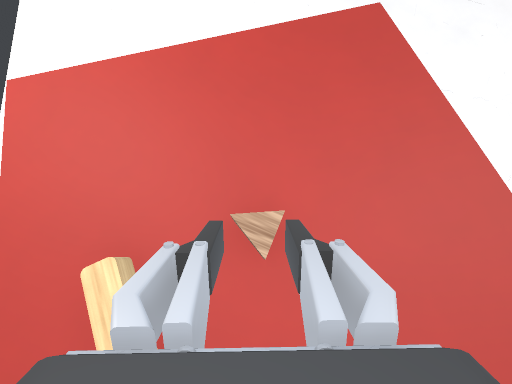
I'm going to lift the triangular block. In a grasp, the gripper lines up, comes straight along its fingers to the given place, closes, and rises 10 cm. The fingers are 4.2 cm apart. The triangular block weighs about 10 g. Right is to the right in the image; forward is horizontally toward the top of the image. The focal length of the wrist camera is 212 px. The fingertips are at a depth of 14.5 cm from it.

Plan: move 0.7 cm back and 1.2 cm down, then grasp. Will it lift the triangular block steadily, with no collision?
No.

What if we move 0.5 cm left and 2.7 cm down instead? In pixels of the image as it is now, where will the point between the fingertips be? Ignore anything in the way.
[247, 239]

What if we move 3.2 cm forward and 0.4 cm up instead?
[254, 189]

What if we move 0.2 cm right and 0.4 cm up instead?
[257, 235]

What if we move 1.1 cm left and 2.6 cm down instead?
[240, 239]

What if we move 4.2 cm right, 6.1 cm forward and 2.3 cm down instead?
[302, 167]
